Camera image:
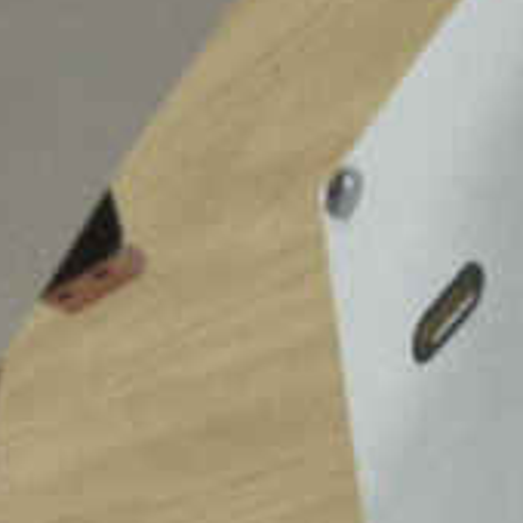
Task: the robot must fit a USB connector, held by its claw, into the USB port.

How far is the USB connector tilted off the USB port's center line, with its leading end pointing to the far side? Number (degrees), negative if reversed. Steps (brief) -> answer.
If it were straight, the USB connector would be seen about 73° from end-on
It's seen about 40° from end-on
Its back end leans 73 - 40 = 33° to the near side, so its leading end points to the far side
So: +33
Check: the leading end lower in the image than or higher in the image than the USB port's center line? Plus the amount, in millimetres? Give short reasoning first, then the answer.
Leading end at (104, 283), USB port at (447, 313)
Gap along the axis ≈ 28.6 mm
Pushed straight in, it lands at (432, 375)
Its miss has a component of 63.2 px toward the bottom of the picture
Scale that way ≈ 12.41 px/mm
Offset = 63.2 / 12.41 = 5.1 mm
So: 5.1 mm lower
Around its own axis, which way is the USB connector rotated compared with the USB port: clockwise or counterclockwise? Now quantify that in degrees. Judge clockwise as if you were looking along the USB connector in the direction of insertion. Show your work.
Across its leading end, its midline runs from (63, 307) to (147, 258)
Matched to the USB port, that would run from (64, 309) to (146, 256)
So it's rolled about 3° clockwise
So: 3° clockwise
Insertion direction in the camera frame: [0.94, 0.25, 0.23]
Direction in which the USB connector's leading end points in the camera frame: [0.64, 0.27, 0.72]
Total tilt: 33°
